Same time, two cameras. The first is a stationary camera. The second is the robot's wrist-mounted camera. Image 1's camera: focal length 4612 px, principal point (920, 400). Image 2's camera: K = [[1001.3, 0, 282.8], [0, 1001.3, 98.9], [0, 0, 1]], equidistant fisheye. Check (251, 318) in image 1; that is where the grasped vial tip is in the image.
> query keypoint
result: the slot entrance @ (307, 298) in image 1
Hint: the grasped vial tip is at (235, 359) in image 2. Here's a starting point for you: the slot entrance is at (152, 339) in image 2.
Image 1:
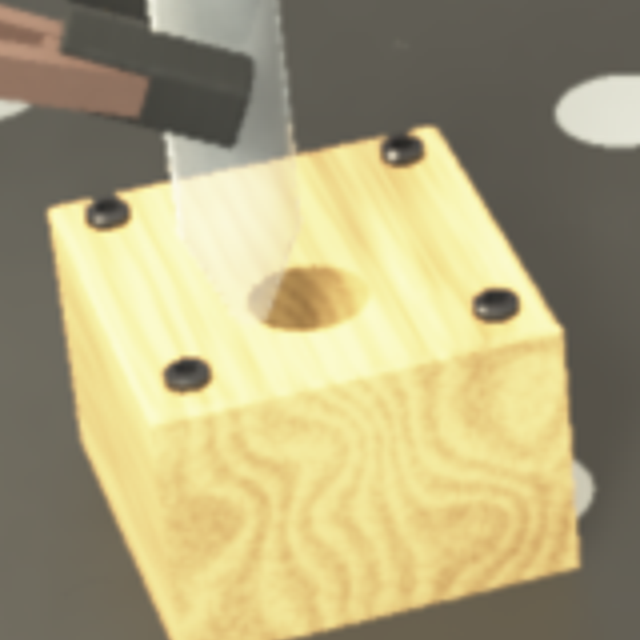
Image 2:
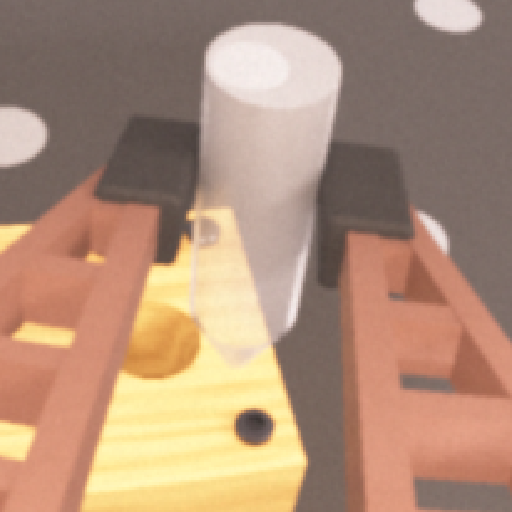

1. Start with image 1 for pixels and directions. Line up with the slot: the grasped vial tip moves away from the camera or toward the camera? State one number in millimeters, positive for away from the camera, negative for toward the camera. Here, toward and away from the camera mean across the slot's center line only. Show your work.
Image 1: bottom at (251, 318), slot at (307, 298)
Image 2: bottom at (235, 359), slot at (152, 339)
Let g be the gap along the axis, d the offset away from image 1's camera, and s the offset to the right in image 1
s ≈ -6.2 mm
In image 1 it looks -1.5 mm out along the axis: 0.84 g + 0.54 d = -1.5
In image 2 it looks 10.7 mm across the axis (right is positive): -1.0 d + 0.02 s = 10.7
Solving: g = 5.2 mm, d = -10.8 mm
So: +10.8
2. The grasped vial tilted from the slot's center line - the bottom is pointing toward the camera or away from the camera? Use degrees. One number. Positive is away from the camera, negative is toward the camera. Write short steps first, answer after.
Bottom at (251, 318)
30 mm back along its center line: (221, 68)
If it were straight, that would be at (222, 70)
The difference has a component of 1.7 px away from the camera
At about 4.91 px/mm, that's 1.7 / 4.91 = 0.3 mm
Its top leans asin(0.3 / 30) = 1° that way, so its bottom points toward the camera
So: -1
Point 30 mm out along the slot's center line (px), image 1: (281, 56)
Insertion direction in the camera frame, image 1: [0.02, 0.83, 0.56]
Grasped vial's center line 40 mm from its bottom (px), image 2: (266, 122)
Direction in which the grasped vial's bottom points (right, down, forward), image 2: [-0.11, 0.76, 0.64]
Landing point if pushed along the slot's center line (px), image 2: (232, 381)
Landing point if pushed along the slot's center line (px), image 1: (256, 359)
